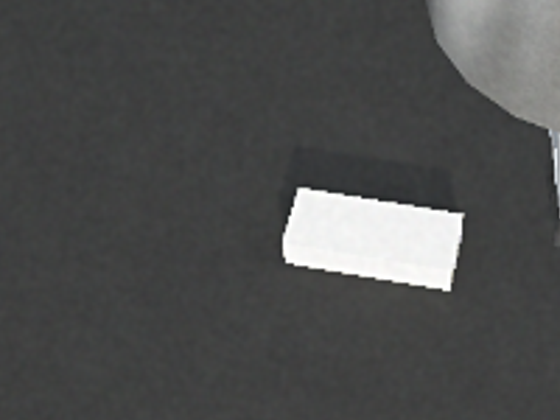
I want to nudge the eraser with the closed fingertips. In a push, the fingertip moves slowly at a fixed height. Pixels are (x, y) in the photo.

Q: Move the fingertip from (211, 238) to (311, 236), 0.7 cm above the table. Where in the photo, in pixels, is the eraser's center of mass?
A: (373, 238)

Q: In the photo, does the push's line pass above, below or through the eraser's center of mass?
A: Through it

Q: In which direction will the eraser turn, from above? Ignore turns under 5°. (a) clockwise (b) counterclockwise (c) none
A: c
